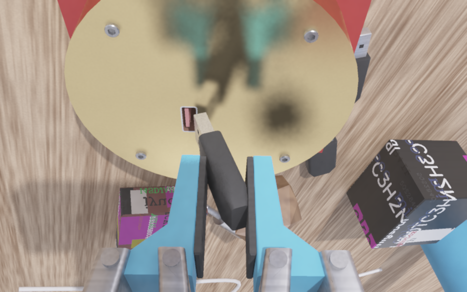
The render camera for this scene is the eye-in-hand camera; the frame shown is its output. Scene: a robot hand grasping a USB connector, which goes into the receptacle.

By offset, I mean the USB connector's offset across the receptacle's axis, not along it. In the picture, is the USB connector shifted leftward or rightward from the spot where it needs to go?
It's shifted rightward.

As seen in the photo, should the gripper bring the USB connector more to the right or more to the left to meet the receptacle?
It should bring it more to the left.

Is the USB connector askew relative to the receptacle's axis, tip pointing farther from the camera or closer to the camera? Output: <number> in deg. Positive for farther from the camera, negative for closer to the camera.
+9

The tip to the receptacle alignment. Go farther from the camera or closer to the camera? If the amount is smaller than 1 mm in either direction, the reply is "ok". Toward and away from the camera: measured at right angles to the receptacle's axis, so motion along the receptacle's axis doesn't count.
ok

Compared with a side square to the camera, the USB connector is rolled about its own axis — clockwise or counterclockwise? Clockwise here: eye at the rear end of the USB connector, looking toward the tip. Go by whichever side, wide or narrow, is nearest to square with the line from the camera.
clockwise

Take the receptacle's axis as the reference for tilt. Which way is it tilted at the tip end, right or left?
left

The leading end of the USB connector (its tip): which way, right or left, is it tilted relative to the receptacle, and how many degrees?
Left, 18°

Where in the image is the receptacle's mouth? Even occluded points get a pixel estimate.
(189, 119)

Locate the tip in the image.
(200, 125)

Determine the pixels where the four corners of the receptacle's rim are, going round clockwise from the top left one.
(181, 107), (195, 107), (197, 131), (183, 130)

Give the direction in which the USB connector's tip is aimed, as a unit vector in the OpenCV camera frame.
[-0.33, -0.66, 0.67]

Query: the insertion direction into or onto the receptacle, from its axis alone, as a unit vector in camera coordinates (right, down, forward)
[0.00, -0.77, 0.63]

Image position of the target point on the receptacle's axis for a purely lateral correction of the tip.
(189, 124)

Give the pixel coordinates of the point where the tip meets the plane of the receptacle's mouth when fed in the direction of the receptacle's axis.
(200, 120)

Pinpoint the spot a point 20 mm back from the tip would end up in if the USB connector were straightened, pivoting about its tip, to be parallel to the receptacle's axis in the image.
(197, 171)

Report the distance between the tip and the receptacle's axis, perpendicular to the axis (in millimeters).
4

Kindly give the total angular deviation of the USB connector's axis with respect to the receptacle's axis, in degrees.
20
